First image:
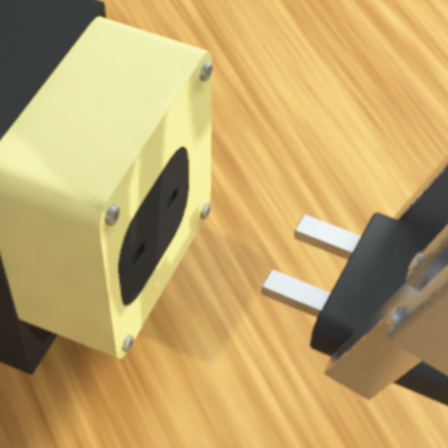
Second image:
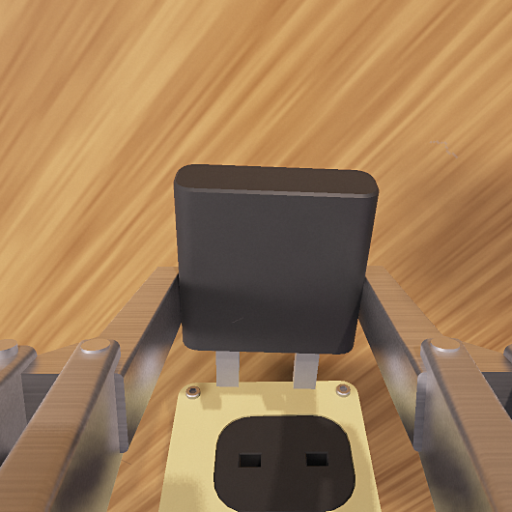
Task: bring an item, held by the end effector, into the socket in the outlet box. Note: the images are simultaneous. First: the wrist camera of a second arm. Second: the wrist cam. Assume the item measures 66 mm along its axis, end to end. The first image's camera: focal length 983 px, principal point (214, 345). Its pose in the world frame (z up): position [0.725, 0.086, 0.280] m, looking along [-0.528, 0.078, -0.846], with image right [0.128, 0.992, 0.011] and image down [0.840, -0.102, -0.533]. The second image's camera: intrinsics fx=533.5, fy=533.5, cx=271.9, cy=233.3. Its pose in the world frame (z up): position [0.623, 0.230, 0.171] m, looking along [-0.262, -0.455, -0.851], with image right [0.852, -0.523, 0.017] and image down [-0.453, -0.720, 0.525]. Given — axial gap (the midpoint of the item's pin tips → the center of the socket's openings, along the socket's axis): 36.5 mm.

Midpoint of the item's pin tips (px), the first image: (282, 253)
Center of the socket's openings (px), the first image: (155, 227)
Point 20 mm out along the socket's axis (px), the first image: (220, 250)
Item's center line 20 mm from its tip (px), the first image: (348, 279)
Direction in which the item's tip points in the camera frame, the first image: [-0.89, -0.39, 0.23]
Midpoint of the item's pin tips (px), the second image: (265, 383)
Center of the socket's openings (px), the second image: (283, 459)
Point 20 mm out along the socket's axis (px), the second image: (284, 418)
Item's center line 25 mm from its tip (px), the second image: (269, 317)
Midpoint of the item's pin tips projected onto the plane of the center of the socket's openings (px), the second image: (266, 462)
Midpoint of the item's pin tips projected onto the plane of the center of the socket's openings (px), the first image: (164, 210)
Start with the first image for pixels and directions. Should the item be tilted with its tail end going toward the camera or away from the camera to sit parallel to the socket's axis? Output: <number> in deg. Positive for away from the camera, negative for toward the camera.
1
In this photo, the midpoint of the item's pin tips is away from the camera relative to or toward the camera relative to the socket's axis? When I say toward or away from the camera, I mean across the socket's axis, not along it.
Away
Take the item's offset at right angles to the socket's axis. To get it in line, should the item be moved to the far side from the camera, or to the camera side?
To the camera side, 2.5 mm.
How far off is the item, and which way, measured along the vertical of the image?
5.1 mm toward the top
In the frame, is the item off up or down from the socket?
up
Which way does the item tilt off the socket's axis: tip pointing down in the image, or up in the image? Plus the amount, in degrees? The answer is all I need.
Up, 2°
